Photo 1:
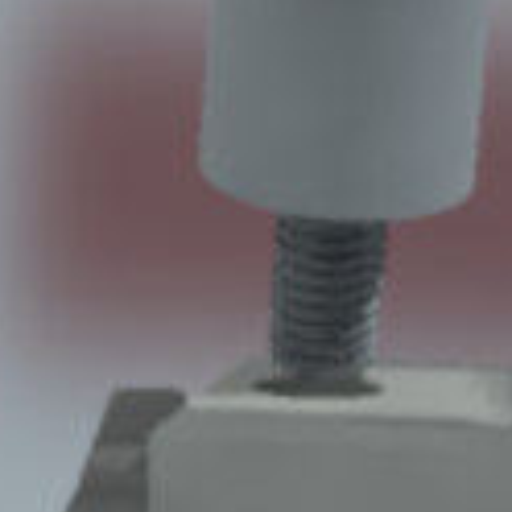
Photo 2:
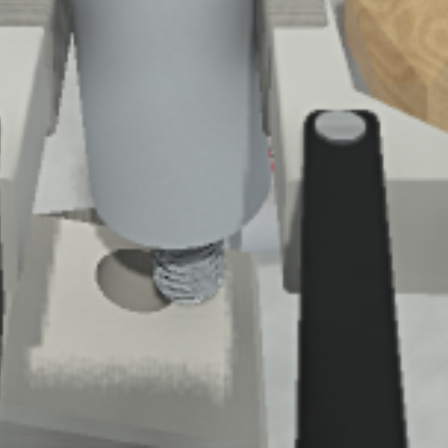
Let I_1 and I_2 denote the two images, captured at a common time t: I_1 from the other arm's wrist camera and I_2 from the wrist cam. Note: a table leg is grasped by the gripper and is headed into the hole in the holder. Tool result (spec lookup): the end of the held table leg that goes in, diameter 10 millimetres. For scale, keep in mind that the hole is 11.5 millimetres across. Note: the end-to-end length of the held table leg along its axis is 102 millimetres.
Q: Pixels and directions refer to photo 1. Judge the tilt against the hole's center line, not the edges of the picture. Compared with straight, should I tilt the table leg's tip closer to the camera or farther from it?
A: Closer to the camera.
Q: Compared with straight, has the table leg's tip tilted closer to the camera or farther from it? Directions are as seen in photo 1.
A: Farther from the camera.
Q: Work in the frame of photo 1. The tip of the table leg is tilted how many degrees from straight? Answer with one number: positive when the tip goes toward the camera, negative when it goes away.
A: -17.2°
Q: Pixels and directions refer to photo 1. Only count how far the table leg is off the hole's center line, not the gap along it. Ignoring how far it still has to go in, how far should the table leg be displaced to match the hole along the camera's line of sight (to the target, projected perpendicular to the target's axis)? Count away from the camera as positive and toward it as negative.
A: -7.2 mm
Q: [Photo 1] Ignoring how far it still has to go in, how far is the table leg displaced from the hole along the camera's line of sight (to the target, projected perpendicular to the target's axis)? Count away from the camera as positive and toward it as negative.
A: +7.2 mm
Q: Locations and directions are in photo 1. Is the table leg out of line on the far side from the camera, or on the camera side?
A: On the far side from the camera, 7.2 mm.
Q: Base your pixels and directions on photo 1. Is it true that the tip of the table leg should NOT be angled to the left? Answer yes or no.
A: yes
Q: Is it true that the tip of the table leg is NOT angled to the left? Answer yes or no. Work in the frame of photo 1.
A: no
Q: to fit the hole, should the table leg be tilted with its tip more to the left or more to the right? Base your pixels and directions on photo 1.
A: right
